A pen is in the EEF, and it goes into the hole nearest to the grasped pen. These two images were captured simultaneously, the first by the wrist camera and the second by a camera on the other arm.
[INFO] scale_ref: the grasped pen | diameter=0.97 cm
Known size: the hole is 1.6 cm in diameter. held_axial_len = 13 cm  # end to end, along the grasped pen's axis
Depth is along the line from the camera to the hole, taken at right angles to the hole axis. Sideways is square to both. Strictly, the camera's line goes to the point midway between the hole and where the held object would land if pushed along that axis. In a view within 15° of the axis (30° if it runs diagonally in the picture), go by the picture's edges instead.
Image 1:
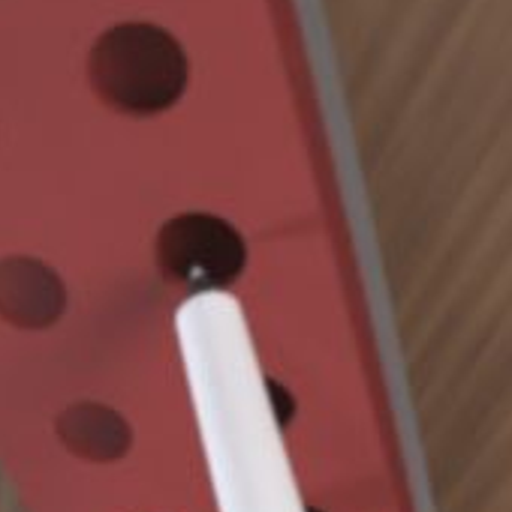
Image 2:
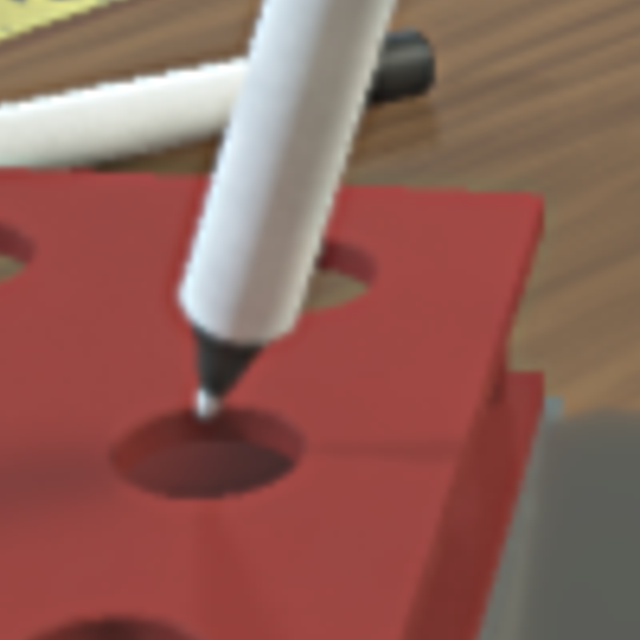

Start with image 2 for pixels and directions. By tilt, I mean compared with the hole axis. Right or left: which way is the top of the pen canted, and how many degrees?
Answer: Right, 14 degrees

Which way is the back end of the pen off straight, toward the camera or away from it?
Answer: Toward the camera, by 16°.

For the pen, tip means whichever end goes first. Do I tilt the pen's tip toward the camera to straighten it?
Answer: Yes.

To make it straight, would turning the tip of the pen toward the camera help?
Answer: Yes
